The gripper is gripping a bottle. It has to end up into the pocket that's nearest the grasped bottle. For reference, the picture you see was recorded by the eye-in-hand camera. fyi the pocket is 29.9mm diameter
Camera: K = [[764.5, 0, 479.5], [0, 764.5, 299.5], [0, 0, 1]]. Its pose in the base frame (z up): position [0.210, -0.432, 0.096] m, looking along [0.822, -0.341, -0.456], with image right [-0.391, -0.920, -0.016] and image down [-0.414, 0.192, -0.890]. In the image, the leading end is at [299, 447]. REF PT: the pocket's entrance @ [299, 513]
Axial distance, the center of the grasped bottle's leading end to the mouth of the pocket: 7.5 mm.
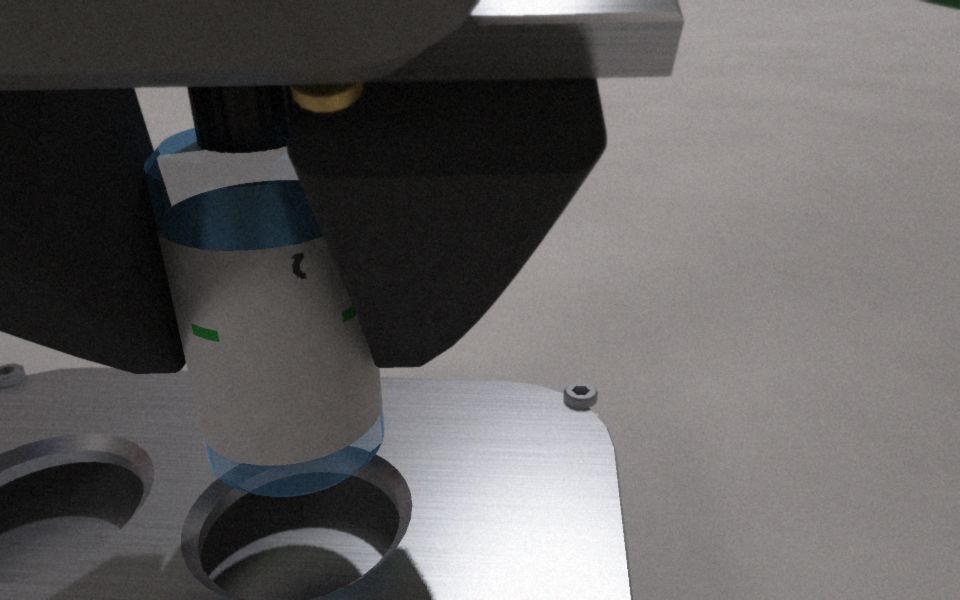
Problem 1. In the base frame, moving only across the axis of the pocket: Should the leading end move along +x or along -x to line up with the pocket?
-x
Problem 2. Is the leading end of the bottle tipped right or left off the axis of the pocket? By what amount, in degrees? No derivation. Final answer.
0°
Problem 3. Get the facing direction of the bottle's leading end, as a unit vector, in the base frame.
[0.00, 0.00, -1.00]
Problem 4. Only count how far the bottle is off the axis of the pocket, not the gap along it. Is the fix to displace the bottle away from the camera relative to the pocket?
No
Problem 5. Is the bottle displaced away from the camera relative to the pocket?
Yes
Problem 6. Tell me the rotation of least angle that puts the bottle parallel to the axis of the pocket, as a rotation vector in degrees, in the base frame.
[0, 0, 0]
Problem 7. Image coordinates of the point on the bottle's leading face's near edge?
[307, 494]
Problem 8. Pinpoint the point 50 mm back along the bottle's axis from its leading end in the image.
[250, 121]
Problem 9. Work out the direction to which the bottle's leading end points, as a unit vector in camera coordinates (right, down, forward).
[0.02, 0.89, 0.45]
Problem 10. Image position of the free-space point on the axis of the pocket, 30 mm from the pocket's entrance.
[271, 340]
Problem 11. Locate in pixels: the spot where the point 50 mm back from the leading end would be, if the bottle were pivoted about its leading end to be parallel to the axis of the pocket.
[249, 122]
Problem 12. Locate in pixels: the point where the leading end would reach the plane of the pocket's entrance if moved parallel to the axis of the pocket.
[305, 485]
